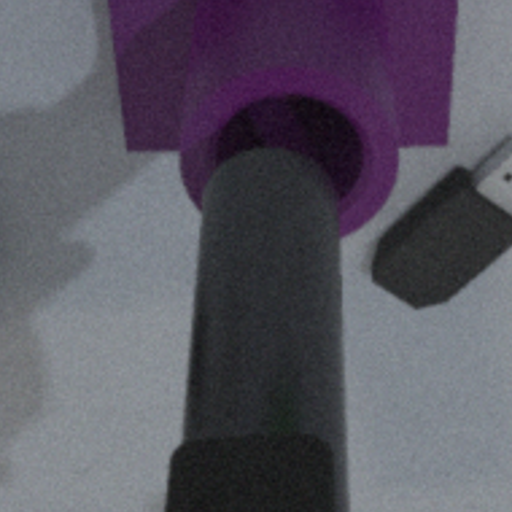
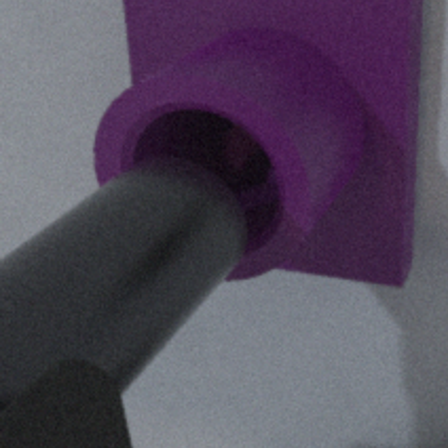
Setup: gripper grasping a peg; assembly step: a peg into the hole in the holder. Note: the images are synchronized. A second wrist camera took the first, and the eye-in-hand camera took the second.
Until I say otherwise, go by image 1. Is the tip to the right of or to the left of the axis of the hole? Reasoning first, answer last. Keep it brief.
Tip at [270, 196], hole at [288, 163]
Gap along the axis ≈ 8.4 mm
Pushed straight in, it lands at [271, 163]
Its miss has a component of 17.3 px left
Scale that way ≈ 6.62 px/mm
Offset = 17.3 / 6.62 = 2.6 mm
Answer: left
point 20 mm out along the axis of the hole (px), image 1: [288, 246]
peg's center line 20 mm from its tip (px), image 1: [268, 284]
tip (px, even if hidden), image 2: [185, 216]
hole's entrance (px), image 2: [203, 183]
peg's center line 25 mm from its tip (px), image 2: [116, 279]
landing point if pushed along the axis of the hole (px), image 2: [204, 199]
